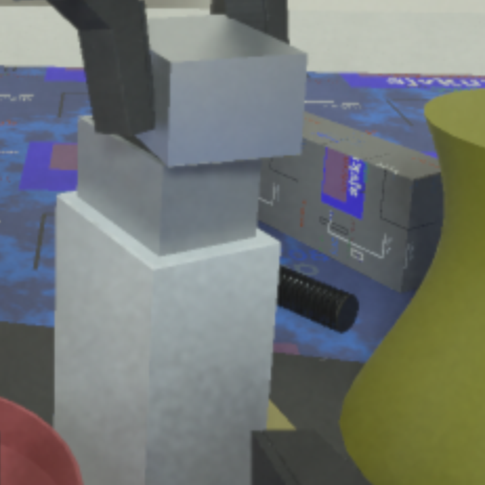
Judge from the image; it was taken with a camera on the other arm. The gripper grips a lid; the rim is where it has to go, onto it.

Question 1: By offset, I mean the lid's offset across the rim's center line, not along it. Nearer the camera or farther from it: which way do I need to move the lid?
Farther from it.

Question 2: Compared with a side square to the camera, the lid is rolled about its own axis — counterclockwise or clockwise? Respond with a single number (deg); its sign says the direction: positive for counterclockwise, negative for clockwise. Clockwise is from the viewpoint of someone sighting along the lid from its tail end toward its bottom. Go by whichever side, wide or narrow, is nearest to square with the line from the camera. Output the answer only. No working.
23

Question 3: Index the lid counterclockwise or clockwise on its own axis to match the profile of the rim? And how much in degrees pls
12° counterclockwise

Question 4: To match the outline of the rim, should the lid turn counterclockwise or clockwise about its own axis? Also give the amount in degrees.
12° counterclockwise

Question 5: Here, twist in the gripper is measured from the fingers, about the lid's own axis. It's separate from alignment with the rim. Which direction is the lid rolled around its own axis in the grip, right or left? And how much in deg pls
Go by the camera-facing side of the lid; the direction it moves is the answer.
27° left
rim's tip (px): (165, 132)
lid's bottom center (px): (195, 130)
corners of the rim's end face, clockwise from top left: (78, 116), (167, 104), (262, 149), (162, 165)
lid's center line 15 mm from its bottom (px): (198, 67)
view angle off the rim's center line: 72°
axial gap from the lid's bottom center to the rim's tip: 2 mm
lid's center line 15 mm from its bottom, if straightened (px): (198, 67)
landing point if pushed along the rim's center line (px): (195, 140)
